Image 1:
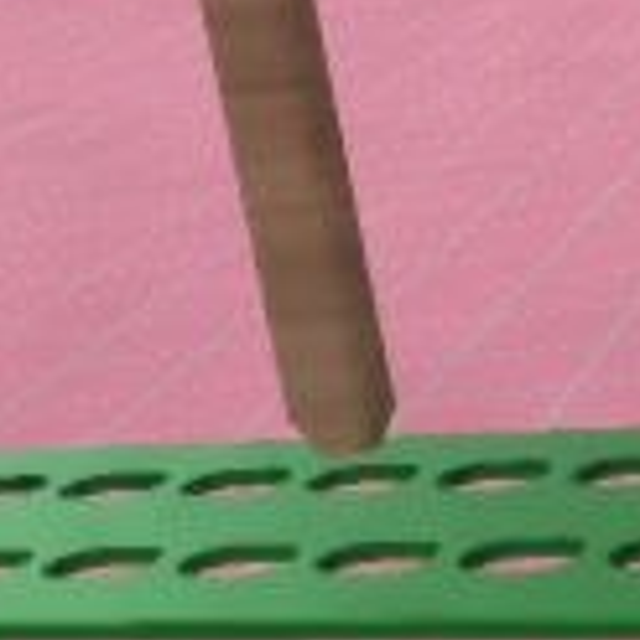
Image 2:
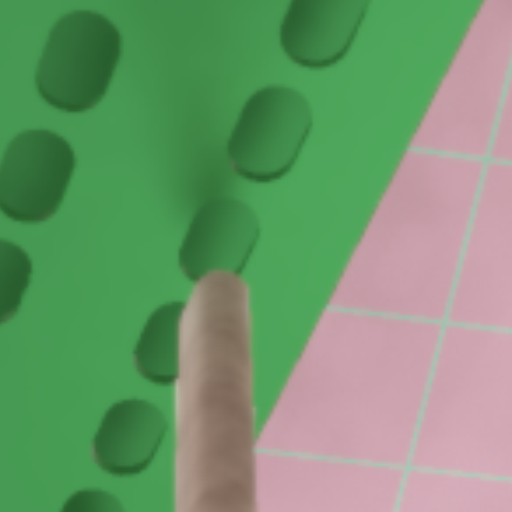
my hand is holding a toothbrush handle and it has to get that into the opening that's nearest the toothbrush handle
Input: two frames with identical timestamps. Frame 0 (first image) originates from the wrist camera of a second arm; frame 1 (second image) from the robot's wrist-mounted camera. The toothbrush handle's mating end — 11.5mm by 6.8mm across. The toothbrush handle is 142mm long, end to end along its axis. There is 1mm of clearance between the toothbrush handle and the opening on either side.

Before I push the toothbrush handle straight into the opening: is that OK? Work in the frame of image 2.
Yes. It's lined up and straight, so guide it straight in.
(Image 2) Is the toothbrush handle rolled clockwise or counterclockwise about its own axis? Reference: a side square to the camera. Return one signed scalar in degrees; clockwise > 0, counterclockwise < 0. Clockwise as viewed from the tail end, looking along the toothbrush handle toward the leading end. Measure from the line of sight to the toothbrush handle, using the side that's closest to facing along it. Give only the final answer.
22
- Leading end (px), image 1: [349, 448]
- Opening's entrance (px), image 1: [376, 556]
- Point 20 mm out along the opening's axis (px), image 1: [338, 372]
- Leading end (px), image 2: [214, 293]
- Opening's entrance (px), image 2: [219, 243]
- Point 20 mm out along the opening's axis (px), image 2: [220, 325]
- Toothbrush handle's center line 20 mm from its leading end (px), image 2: [214, 382]
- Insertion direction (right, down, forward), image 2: [-0.04, -0.58, 0.81]
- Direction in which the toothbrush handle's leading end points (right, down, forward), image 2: [-0.04, -0.58, 0.82]
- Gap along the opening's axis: 11.7 mm
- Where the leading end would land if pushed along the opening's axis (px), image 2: [213, 247]
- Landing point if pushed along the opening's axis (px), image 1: [371, 555]
